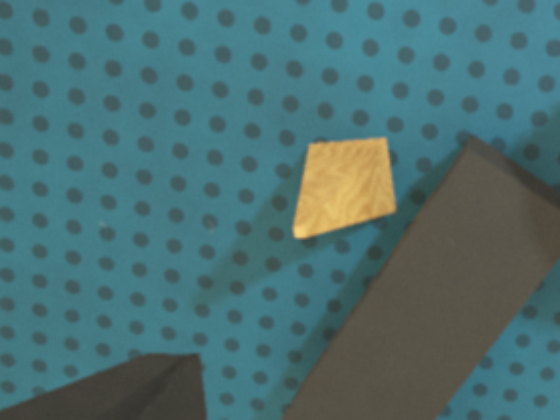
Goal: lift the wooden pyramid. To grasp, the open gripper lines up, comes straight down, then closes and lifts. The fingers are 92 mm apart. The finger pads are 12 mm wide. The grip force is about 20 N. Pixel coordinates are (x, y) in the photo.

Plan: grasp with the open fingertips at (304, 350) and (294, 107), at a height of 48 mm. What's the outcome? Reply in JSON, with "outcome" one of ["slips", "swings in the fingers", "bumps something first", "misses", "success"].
{"outcome": "success"}
